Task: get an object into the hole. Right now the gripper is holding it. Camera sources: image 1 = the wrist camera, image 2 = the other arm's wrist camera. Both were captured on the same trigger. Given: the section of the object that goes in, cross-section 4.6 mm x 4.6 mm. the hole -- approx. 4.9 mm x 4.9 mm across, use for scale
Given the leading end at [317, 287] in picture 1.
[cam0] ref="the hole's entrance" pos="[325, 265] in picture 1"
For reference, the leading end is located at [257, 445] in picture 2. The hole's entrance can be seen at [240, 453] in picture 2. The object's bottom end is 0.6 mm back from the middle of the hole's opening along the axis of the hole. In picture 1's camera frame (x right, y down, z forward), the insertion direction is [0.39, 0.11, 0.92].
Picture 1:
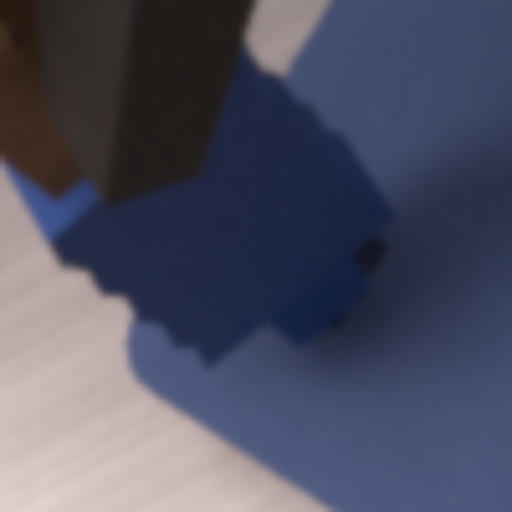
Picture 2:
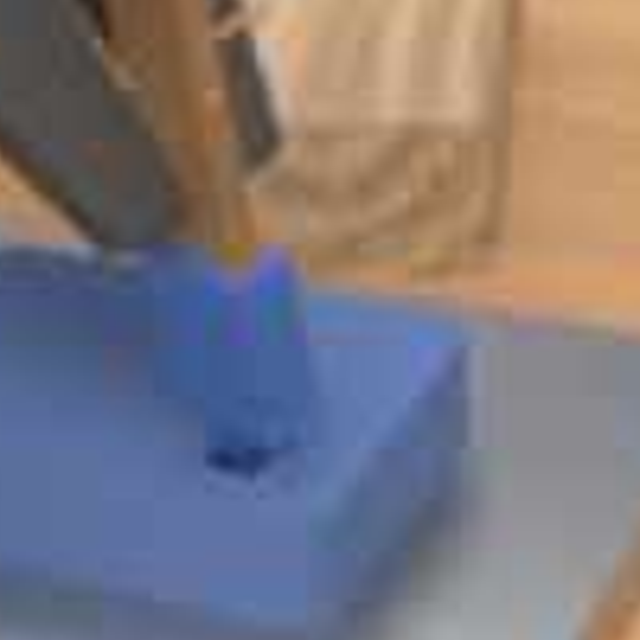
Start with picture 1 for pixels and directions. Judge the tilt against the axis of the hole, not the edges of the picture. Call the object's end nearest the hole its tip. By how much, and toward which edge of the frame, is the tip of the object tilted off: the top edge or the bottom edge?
6° toward the bottom edge

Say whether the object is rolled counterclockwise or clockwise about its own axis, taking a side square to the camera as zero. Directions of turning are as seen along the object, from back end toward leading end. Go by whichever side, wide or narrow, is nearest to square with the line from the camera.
clockwise

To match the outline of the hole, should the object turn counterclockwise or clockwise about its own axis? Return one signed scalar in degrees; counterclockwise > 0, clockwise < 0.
22

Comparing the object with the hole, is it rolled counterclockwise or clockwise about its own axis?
clockwise

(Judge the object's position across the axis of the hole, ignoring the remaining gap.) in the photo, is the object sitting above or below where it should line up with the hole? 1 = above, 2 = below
2

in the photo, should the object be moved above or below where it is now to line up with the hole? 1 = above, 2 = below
1

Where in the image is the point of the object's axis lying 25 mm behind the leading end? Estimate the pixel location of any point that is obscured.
[52, 70]

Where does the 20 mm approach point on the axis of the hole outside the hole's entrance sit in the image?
[180, 130]

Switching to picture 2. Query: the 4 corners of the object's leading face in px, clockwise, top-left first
[216, 450], [258, 418], [298, 441], [255, 474]

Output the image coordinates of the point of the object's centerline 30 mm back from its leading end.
[187, 137]

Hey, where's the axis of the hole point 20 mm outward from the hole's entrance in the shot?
[216, 230]

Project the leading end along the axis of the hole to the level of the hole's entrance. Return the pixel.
[257, 452]

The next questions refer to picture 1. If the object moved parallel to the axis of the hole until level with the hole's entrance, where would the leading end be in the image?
[321, 291]

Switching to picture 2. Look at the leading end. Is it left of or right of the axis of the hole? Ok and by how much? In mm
right, 1.4 mm

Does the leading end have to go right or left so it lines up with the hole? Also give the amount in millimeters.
left, 1.4 mm
